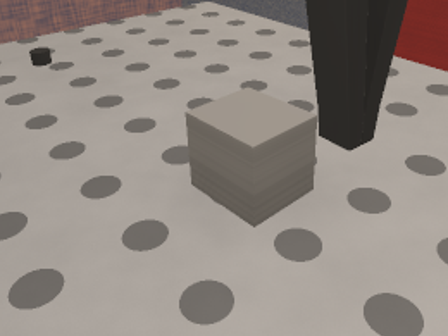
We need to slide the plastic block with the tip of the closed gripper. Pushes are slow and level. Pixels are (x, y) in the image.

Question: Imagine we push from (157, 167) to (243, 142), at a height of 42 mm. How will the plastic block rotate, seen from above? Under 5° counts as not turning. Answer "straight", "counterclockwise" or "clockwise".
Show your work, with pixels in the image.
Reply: In the image, it goes mostly right.
The center of mass is at (250, 151). Projected to the push's height, it's at (250, 127).
The push's line passes below the center of mass.
Pushing right, below the center of mass, turns it counterclockwise.
Answer: counterclockwise
